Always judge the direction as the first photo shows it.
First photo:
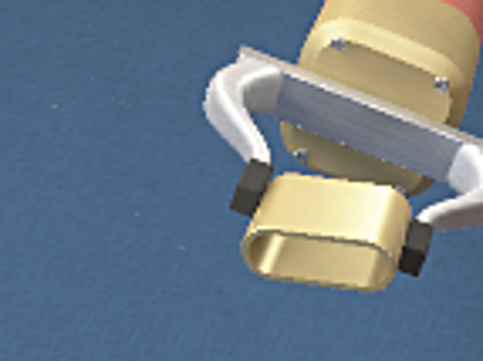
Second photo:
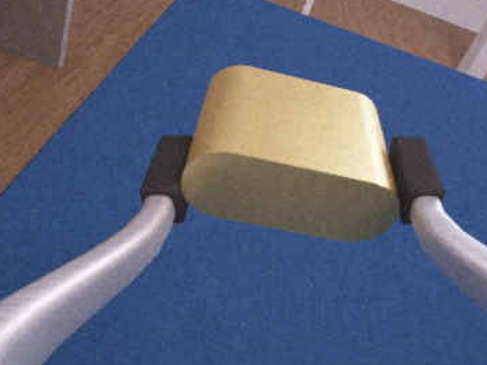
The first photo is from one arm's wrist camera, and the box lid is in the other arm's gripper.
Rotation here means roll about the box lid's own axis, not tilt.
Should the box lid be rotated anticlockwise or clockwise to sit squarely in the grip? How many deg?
16° clockwise
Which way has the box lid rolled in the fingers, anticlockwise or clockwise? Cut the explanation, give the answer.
anticlockwise
